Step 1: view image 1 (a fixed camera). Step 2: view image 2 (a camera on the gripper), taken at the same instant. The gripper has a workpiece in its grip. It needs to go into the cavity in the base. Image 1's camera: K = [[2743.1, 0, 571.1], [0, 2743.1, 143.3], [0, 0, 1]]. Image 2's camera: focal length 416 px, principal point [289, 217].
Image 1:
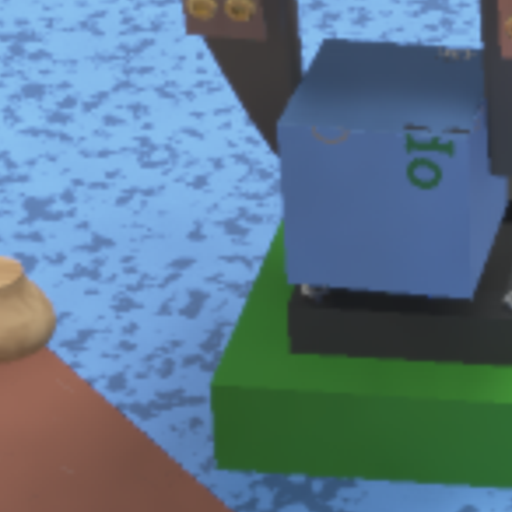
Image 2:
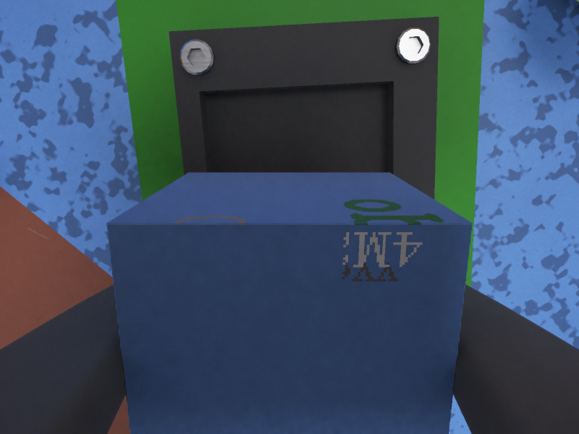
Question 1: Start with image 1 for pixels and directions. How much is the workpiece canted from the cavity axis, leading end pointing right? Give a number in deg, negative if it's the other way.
0
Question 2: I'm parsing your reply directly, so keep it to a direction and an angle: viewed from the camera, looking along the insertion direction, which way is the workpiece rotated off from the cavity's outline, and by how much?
clockwise 3°
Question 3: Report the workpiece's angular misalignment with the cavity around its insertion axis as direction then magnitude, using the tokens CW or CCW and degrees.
CW 3
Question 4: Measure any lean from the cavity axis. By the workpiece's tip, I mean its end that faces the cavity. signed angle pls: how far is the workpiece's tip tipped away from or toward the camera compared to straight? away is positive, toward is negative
+2°
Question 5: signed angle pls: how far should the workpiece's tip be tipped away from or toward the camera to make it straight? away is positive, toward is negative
-2°
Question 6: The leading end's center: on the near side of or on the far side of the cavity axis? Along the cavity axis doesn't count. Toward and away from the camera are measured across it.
Near side
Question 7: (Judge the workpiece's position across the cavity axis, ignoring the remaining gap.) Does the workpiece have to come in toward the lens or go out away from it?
out
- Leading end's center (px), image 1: [399, 243]
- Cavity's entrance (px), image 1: [428, 240]
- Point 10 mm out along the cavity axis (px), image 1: [427, 200]
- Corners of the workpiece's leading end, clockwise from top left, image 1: [332, 190], [507, 204], [471, 299], [287, 283]
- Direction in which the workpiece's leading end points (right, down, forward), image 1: [0.01, 0.87, 0.49]
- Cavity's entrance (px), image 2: [300, 182]
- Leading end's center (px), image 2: [289, 266]
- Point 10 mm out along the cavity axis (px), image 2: [301, 189]
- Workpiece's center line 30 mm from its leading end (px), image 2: [289, 345]
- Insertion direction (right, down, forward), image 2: [0.00, -0.22, 0.98]
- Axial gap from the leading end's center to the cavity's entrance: 8.2 mm
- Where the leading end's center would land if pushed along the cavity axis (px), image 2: [289, 254]
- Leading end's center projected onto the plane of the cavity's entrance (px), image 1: [401, 276]
